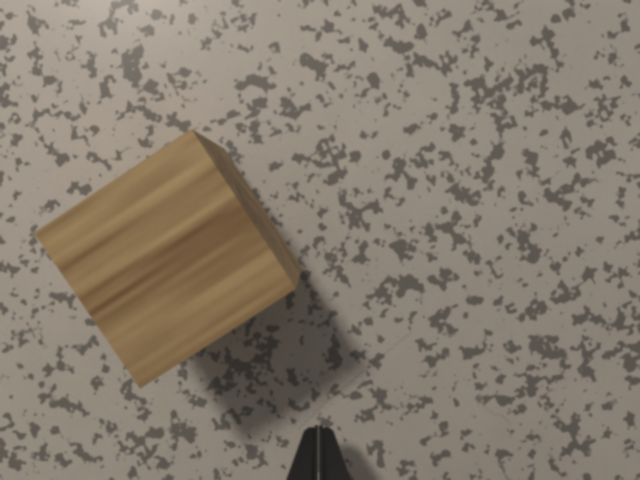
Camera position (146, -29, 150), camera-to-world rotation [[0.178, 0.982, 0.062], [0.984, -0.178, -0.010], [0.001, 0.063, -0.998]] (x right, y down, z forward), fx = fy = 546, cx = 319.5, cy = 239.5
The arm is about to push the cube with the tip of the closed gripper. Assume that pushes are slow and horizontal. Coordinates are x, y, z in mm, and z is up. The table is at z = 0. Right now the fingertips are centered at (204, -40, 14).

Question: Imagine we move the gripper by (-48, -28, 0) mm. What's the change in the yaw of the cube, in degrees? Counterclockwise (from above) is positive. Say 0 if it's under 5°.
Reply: -25
